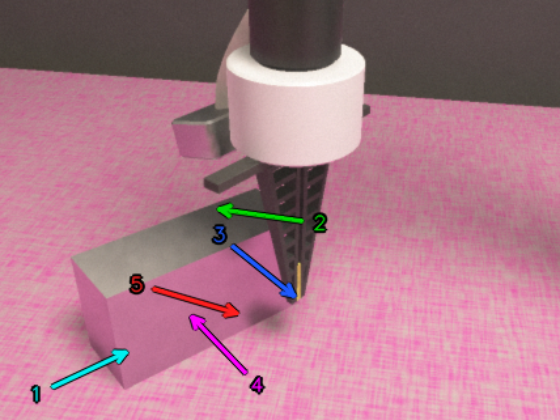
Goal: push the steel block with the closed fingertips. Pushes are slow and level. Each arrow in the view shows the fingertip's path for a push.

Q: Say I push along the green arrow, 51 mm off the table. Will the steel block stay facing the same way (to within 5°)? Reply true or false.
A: false
